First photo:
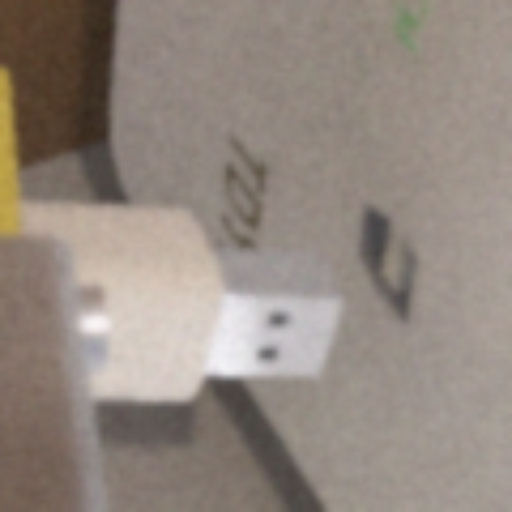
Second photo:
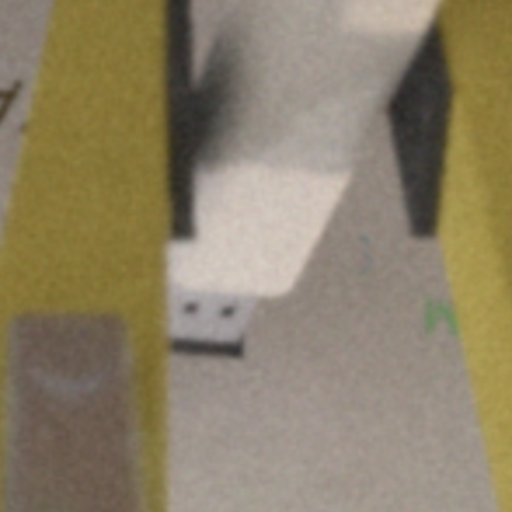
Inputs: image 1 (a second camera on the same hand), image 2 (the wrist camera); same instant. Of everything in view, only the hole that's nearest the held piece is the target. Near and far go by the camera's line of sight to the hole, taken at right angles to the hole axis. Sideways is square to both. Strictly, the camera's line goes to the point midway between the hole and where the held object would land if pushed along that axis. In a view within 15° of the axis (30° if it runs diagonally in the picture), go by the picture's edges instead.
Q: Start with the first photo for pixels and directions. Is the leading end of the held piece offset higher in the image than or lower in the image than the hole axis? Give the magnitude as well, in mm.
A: lower, 1.9 mm

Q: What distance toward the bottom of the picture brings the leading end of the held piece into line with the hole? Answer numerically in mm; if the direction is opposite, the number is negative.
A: -1.9

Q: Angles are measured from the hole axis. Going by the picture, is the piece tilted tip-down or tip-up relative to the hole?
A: tip-down

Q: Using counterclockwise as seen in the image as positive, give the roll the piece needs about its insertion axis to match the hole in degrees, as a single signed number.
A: -6

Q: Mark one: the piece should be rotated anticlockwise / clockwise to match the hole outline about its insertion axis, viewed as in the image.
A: clockwise
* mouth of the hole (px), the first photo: x=386, y=259
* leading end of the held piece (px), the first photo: x=316, y=307
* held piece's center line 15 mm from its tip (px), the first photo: x=156, y=302
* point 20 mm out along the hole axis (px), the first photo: x=189, y=323
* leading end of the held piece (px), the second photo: x=194, y=305
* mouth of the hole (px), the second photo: x=204, y=318
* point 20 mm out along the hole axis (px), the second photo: x=204, y=242
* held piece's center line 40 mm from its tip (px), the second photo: x=308, y=45
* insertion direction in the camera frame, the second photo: [0.01, 0.59, 0.81]
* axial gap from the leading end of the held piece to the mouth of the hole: 8.3 mm
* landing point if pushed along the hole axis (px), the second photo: x=194, y=334
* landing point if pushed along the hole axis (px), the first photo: x=396, y=280

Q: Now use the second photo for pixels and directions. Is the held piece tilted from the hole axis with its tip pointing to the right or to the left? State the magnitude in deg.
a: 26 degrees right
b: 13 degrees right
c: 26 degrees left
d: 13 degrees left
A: d

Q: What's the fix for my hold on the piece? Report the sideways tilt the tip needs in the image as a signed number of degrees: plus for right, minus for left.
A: 13°
